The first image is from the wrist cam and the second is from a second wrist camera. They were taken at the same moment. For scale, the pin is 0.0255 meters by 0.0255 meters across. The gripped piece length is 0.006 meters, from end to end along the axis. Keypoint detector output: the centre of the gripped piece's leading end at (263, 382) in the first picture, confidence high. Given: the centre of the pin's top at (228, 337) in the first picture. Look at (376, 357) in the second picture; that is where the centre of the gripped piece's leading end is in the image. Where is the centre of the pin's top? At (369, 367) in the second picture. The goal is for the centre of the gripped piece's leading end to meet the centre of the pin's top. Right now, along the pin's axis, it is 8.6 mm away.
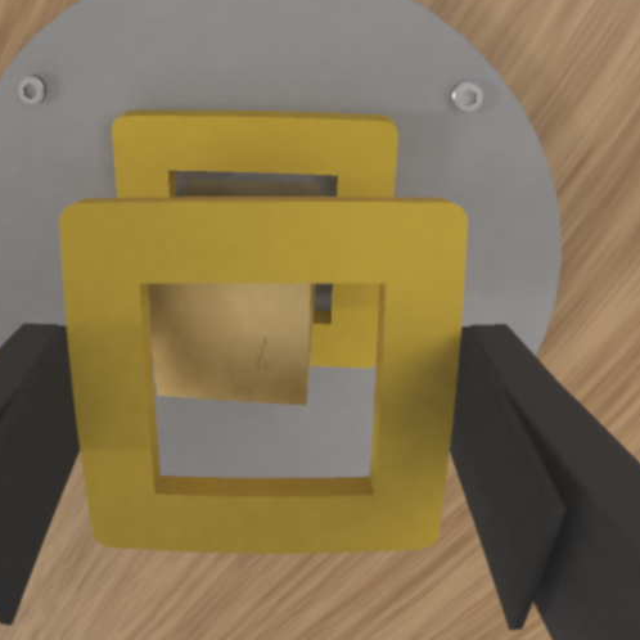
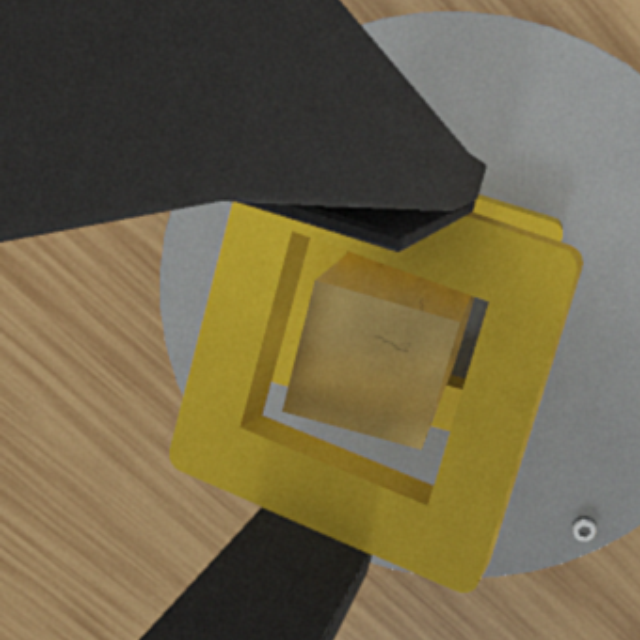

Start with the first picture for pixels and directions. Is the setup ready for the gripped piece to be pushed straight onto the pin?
Not yet. Tilt the gripped piece's tail end 14 degrees farther from the camera, pivoting on its leading end. Move the gripped piece 7 mm left. Then push it straight on.
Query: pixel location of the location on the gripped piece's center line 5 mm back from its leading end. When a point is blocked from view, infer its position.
(263, 395)
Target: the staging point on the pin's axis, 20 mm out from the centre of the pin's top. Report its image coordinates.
(205, 417)
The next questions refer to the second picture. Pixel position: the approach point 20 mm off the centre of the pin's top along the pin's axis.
(330, 426)
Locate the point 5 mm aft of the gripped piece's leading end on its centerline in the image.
(361, 366)
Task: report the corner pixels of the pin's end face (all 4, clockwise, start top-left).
(314, 280), (460, 322), (421, 449), (281, 411)
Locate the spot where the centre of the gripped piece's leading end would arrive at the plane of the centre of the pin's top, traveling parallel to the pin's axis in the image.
(390, 336)
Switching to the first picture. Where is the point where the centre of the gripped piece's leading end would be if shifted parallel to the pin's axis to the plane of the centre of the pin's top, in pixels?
(269, 350)
